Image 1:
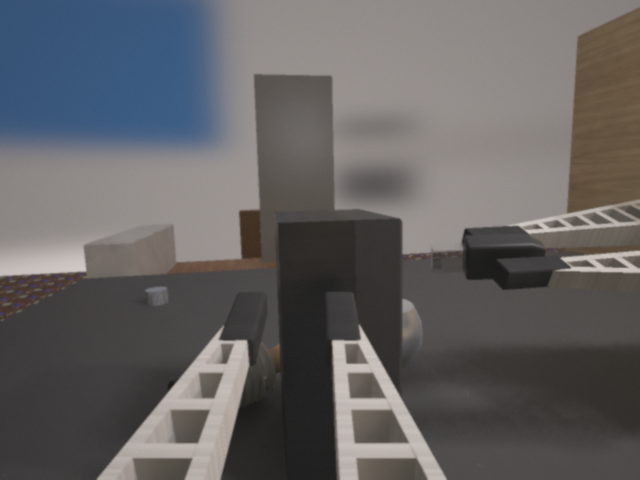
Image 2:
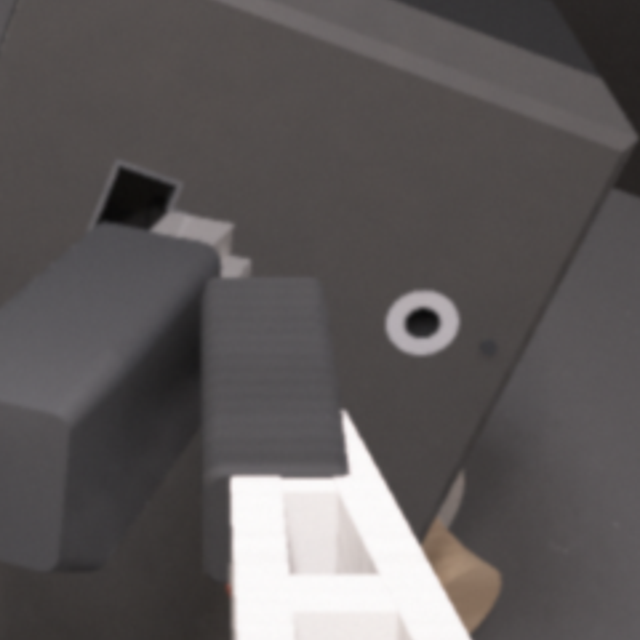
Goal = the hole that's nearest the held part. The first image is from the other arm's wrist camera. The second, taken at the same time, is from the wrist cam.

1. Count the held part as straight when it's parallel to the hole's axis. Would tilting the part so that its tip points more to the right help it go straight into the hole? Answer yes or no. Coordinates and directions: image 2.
no
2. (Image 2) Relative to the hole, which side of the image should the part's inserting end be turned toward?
Left
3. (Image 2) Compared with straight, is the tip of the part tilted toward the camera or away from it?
The tip is tilted 8° away from the camera.
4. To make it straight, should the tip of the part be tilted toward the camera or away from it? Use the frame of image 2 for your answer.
The tip should be tilted 8° toward the camera.
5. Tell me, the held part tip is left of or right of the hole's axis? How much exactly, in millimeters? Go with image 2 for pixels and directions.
Right, 7.3 mm
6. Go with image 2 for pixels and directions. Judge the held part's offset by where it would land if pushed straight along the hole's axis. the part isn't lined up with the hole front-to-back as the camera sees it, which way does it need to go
back, away from the camera
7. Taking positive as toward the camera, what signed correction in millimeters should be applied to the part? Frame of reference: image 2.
-5.9 mm
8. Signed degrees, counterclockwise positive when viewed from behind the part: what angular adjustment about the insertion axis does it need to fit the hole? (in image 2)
-17
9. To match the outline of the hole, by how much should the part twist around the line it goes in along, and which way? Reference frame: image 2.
Clockwise, 17°.
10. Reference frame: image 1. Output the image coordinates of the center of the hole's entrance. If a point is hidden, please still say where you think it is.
(388, 279)
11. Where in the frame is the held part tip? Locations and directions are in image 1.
(431, 258)
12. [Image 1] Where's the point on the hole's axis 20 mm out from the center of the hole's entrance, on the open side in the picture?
(430, 277)
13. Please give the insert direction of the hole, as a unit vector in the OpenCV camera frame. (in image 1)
[-0.99, 0.04, -0.13]
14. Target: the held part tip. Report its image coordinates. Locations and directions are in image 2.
(196, 272)
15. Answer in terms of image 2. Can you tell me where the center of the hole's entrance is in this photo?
(129, 219)
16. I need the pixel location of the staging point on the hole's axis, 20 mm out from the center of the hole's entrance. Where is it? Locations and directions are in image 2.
(121, 307)
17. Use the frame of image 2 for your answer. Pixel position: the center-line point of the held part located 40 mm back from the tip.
(46, 440)
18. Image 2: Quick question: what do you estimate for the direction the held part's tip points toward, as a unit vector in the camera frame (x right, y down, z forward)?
[0.29, -0.20, 0.94]
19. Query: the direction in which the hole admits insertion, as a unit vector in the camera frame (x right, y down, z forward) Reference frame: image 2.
[0.00, -0.36, 0.93]
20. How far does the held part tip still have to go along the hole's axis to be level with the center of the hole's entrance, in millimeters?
22.8 mm
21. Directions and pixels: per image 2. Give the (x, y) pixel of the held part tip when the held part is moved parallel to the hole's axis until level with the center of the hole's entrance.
(196, 175)
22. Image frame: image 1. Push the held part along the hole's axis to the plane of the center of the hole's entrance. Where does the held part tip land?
(385, 260)
